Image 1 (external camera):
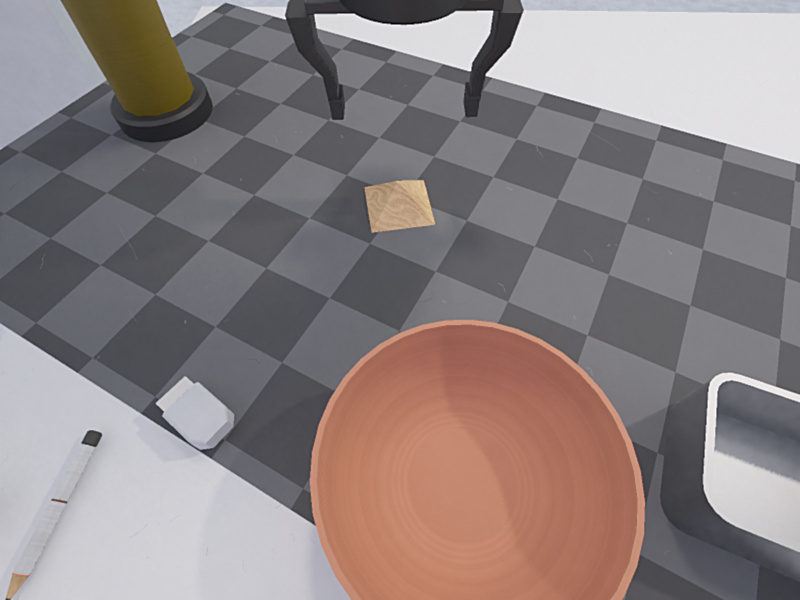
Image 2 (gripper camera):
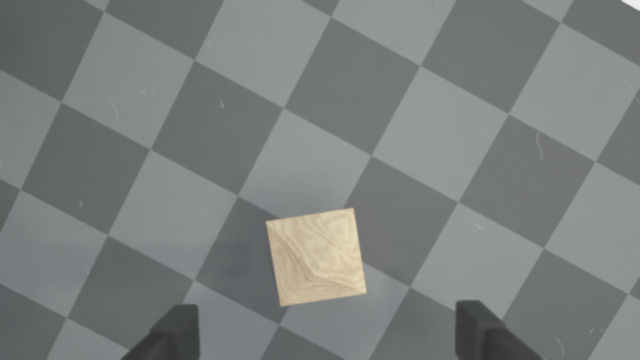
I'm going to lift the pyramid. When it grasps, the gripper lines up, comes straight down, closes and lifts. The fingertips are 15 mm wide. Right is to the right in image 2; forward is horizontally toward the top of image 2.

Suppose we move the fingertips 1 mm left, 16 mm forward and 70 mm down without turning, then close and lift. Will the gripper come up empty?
Yes.
